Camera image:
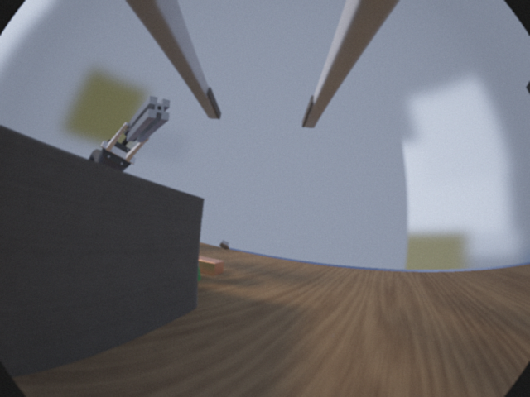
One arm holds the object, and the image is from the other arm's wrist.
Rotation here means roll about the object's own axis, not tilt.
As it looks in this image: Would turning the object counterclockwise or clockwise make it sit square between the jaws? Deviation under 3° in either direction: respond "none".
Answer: clockwise
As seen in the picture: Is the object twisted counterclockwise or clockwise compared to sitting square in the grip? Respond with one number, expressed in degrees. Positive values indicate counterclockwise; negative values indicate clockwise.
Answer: 25
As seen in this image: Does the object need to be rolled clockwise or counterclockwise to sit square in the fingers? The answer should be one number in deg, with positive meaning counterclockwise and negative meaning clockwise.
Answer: -25
